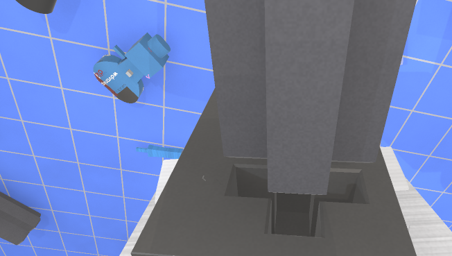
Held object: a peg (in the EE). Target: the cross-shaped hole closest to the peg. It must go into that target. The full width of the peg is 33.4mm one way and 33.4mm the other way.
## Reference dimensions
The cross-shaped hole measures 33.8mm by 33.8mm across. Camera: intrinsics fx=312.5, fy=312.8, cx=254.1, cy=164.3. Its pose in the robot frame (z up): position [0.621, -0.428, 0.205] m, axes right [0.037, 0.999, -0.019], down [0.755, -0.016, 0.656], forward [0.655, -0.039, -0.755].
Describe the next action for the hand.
It's lined up and straight, so guide it straight in.
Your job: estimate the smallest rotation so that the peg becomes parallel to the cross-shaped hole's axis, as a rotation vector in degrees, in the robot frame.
[0, 0, 0]
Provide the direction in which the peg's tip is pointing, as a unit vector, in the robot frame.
[1.00, 0.00, 0.05]
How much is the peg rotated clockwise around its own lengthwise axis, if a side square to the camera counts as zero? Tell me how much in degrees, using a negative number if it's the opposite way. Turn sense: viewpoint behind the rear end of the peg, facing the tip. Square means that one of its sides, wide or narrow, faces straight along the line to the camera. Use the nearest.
-1
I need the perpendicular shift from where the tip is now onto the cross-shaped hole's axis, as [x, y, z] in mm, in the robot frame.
[0.0, 0.0, 0.0]
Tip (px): (297, 148)
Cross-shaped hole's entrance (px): (295, 182)
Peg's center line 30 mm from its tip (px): (305, 11)
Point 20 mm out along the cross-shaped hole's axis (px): (299, 113)
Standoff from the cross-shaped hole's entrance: 10.6 mm
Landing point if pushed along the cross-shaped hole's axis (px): (295, 182)
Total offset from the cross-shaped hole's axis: 0.0 mm
